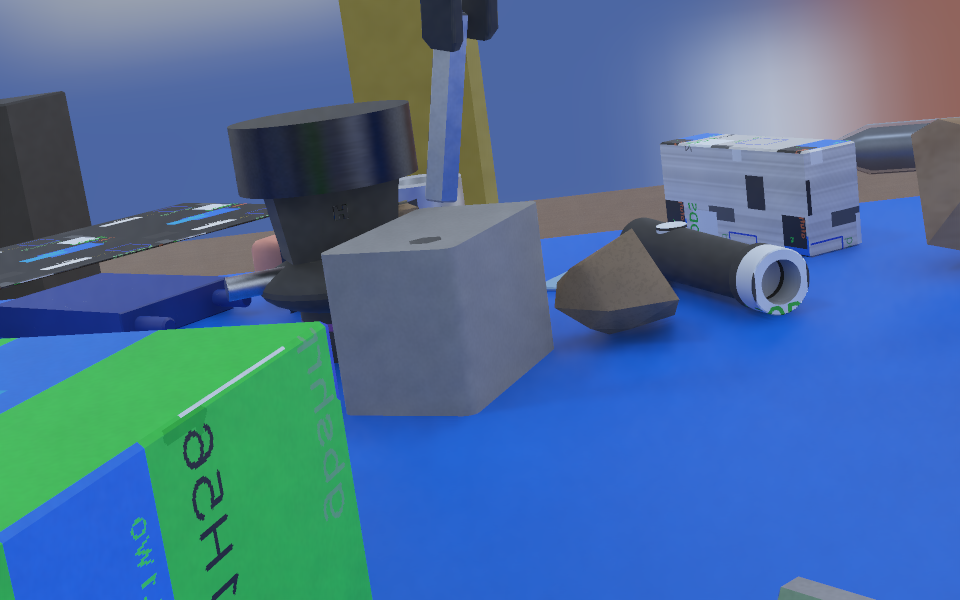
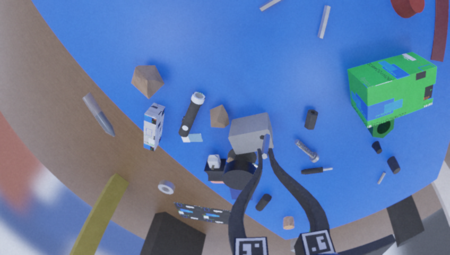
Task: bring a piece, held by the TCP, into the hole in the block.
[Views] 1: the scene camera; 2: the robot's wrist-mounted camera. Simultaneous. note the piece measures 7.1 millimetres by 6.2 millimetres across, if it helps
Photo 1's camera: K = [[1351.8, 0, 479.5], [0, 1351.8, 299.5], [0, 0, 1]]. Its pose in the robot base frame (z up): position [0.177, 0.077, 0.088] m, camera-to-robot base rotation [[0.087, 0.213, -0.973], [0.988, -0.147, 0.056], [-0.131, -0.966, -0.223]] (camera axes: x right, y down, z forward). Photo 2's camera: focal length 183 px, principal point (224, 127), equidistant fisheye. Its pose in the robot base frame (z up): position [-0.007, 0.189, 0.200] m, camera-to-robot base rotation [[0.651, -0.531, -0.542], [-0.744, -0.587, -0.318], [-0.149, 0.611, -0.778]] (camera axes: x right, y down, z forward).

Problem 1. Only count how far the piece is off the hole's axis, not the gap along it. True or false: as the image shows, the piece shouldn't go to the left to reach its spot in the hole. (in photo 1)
False
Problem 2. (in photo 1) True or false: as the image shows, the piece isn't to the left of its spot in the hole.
True
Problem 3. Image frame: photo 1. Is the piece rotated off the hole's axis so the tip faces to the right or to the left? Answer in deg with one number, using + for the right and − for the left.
-11
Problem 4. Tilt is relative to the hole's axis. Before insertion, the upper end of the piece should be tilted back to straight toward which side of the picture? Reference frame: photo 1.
Left
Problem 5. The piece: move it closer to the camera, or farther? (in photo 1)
Farther
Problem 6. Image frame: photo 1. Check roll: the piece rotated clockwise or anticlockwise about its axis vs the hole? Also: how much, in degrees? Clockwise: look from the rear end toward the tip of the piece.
3° clockwise
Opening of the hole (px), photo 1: (425, 240)
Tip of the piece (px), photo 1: (440, 200)
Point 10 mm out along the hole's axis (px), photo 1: (418, 192)
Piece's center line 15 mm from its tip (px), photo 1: (445, 124)
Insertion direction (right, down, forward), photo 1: [0.13, 0.97, 0.22]
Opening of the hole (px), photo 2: (262, 137)
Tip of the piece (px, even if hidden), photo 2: (267, 136)
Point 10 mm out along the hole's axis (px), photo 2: (262, 143)
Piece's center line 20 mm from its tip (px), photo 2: (265, 146)
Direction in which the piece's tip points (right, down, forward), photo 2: [0.27, -0.47, 0.84]
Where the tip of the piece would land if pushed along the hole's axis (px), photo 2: (267, 130)
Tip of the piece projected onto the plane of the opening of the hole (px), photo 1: (447, 246)
